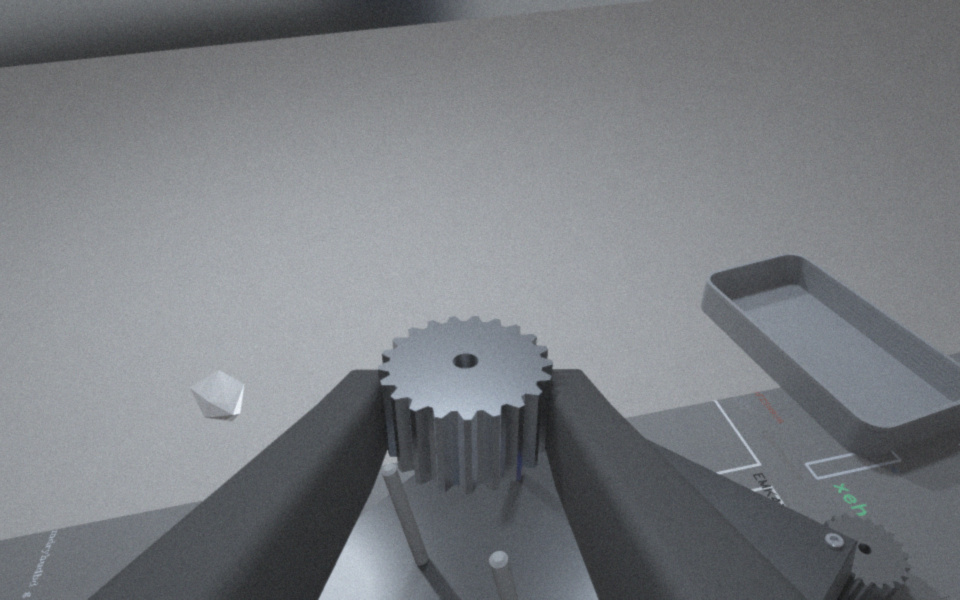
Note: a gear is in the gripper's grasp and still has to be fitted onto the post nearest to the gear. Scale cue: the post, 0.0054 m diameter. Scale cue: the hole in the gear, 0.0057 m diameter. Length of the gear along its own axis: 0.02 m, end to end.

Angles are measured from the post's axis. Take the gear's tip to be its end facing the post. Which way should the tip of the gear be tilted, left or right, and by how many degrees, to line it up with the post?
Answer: Right, 10 degrees

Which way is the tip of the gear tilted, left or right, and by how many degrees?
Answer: Left, 10 degrees

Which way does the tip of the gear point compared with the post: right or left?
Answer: Left
